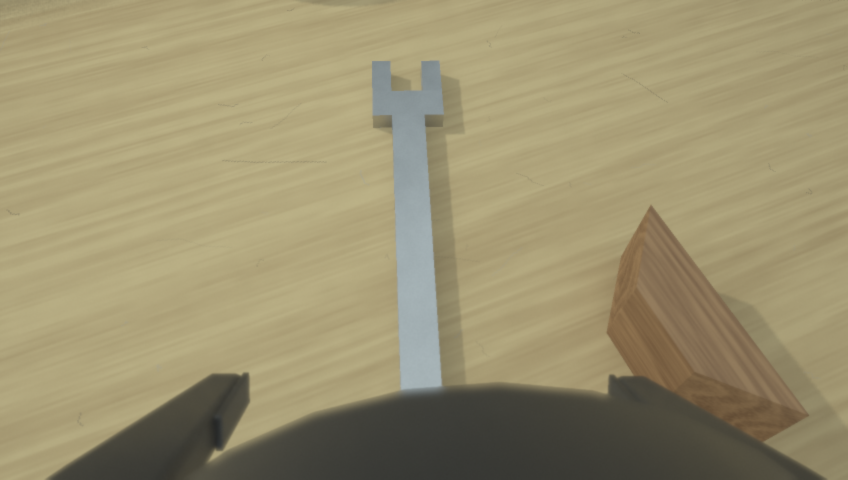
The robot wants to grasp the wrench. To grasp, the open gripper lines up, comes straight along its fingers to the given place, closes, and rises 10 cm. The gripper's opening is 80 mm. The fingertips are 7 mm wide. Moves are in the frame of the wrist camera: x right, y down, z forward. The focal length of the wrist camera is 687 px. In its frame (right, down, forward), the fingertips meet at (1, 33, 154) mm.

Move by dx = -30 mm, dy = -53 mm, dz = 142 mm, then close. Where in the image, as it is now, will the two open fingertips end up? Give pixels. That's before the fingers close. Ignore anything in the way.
(263, 191) and (449, 194)

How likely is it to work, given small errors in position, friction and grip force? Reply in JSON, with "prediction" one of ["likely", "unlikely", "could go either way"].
{"prediction": "likely"}

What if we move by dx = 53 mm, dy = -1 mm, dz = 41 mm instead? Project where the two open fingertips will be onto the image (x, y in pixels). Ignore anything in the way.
(475, 350) and (755, 352)

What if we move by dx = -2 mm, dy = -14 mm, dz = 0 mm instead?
(242, 324) and (600, 327)

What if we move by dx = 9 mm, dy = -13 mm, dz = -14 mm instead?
(276, 335) and (669, 339)

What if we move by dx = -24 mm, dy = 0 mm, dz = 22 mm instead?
(176, 368) and (491, 370)
